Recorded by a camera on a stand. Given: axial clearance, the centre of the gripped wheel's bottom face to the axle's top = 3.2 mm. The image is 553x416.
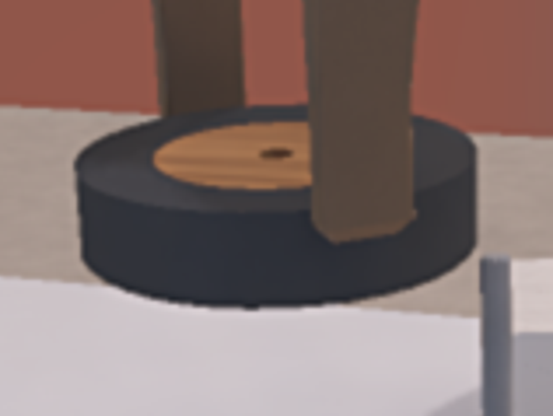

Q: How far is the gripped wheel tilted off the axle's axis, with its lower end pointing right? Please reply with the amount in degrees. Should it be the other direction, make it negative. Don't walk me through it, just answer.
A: -0.2
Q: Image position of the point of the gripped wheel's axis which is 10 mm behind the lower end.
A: (276, 177)
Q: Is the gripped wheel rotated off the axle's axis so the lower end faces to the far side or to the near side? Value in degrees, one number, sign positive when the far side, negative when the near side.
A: +2.4
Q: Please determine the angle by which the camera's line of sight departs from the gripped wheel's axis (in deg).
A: 72.5°
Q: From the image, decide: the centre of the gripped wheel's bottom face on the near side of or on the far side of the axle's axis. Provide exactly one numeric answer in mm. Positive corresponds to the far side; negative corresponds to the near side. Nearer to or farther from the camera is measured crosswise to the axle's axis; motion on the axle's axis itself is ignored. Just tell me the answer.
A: -3.8
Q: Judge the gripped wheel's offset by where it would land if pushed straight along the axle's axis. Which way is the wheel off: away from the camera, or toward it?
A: toward
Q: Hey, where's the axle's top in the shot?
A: (495, 256)
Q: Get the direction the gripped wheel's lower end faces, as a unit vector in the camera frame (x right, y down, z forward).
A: [0.03, 0.92, 0.39]
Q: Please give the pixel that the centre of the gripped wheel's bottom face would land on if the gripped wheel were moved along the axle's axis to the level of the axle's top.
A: (281, 269)
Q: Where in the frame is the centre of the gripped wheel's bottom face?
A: (280, 247)
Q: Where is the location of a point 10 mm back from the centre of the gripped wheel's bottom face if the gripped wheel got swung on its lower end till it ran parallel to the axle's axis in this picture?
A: (276, 177)
